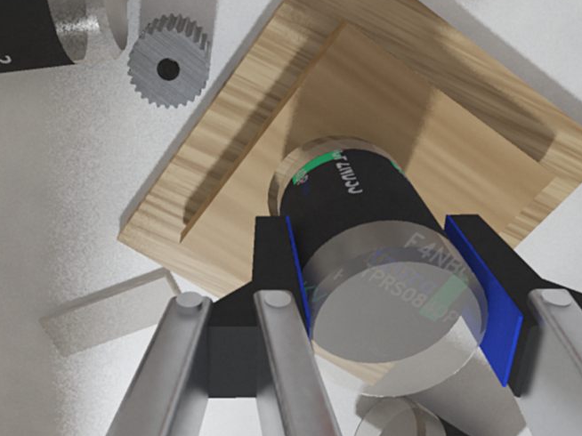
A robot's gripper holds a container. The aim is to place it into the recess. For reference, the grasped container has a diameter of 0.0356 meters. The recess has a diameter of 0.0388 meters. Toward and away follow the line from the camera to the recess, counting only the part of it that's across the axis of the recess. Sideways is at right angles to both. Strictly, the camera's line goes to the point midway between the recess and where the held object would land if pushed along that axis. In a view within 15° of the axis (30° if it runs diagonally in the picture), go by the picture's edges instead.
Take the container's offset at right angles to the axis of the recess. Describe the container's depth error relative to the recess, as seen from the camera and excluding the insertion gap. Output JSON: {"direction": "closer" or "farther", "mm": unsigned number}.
{"direction": "closer", "mm": 3.1}

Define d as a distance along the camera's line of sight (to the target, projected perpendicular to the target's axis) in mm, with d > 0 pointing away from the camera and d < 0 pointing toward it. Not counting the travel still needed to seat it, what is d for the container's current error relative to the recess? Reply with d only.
-3.1

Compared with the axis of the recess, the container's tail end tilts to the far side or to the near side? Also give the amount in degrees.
0°

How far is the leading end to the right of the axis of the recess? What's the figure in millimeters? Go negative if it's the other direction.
1.8

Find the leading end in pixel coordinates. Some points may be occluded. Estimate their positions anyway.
[340, 196]

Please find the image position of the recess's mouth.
[334, 197]

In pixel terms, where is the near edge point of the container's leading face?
[321, 148]

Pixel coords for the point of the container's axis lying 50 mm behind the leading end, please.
[384, 304]

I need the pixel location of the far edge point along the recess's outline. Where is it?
[355, 250]

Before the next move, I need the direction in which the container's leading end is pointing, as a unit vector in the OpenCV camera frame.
[0.01, -0.41, 0.91]

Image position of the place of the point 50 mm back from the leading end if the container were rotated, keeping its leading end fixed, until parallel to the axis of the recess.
[384, 304]

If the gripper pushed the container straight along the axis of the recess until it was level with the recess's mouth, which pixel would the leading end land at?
[336, 186]
